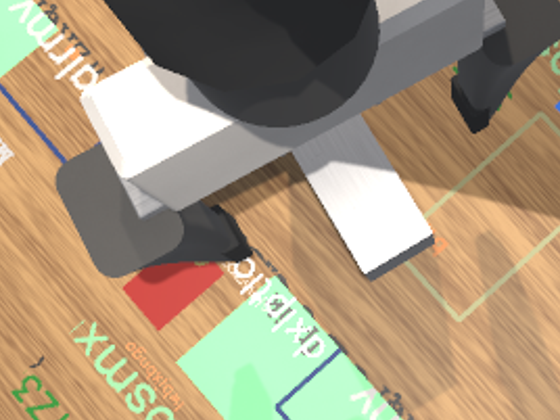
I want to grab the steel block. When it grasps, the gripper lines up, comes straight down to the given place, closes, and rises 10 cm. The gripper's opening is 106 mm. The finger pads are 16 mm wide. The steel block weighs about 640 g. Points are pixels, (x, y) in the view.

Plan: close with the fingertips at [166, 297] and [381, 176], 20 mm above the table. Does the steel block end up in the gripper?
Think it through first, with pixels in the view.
Way in: a finger hits the steel block at [380, 146].
Answer: No
